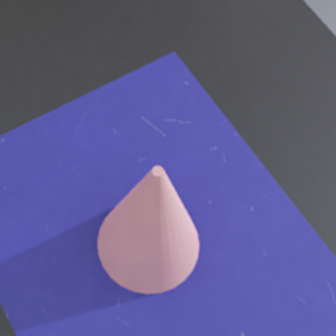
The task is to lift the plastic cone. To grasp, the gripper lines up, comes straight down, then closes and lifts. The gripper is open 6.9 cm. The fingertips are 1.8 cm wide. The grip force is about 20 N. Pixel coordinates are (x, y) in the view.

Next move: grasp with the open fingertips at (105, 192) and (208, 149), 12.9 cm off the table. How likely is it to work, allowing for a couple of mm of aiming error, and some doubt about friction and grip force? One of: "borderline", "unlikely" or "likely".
borderline
